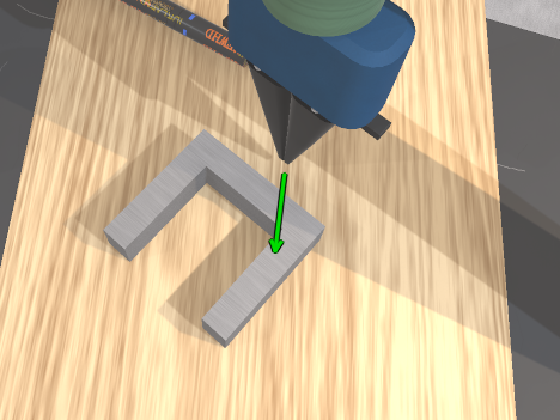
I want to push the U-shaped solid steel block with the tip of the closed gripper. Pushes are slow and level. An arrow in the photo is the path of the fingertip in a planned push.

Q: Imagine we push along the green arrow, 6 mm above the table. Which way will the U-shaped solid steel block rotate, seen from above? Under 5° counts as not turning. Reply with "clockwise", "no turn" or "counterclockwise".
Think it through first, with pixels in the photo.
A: The push goes from [284, 174] to [275, 250].
In the photo, it goes mostly down.
The center of mass is at [224, 224].
The push's line passes right of the center of mass.
Pushing down, right of the center of mass, turns it clockwise.
Answer: clockwise
